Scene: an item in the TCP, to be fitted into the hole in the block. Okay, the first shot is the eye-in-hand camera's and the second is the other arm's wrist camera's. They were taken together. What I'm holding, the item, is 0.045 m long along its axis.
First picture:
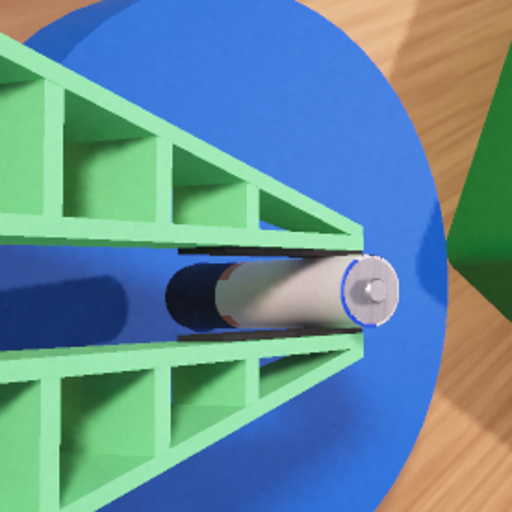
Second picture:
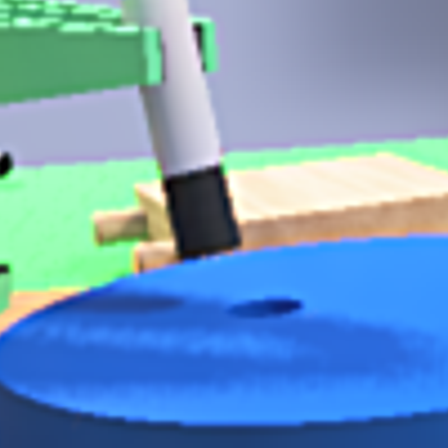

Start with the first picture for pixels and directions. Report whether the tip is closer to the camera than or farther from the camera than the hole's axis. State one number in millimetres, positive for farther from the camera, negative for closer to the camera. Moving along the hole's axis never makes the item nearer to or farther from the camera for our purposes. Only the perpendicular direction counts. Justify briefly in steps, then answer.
The first picture: tip at (194, 296), hole at (203, 297)
The second picture: tip at (210, 254), hole at (265, 307)
Let g be the gap along the axis, d the offset away from the first picture's camera, and s the offset downward in the first picture
s ≈ -0.1 mm
In the first picture it looks -1.4 mm out along the axis: 0.69 g + 0.72 d = -1.4
In the second picture it looks 9.1 mm out along the axis: 0.97 g - 0.12 d - 0.19 s = 9.1
Solving: g = 8.2 mm, d = -9.8 mm
Final answer: -9.8
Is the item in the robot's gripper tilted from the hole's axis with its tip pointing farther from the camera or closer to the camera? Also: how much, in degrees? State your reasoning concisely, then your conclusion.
If it were straight, the item would be seen about 43° from end-on
It's seen about 32° from end-on
Its back end leans 43 - 32 = 11° closer to the camera, so its tip points farther from the camera
Final answer: farther, 11°
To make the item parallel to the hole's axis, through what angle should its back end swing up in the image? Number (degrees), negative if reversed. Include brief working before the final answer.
Tip at (194, 296)
30 mm back along its center line: (310, 292)
If it were straight, that would be at (340, 294)
The difference has a component of 2.0 px up in the image
At about 6.59 px/mm, that's 2.0 / 6.59 = 0.3 mm
Its back end leans asin(0.3 / 30) = 1° that way, so its tip points down in the image
Final answer: -1
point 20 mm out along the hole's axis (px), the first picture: (293, 296)
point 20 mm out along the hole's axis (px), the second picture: (257, 182)
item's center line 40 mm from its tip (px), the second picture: (155, 13)
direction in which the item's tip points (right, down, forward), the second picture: [0.24, 0.97, -0.06]
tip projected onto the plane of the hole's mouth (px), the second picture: (214, 305)
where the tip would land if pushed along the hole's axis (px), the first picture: (157, 297)
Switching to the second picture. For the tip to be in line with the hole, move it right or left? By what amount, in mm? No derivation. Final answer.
right, 8.0 mm
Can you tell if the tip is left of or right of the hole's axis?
left
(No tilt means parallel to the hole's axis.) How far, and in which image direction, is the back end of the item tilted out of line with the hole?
9° to the left
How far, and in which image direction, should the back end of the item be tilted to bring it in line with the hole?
9° to the right
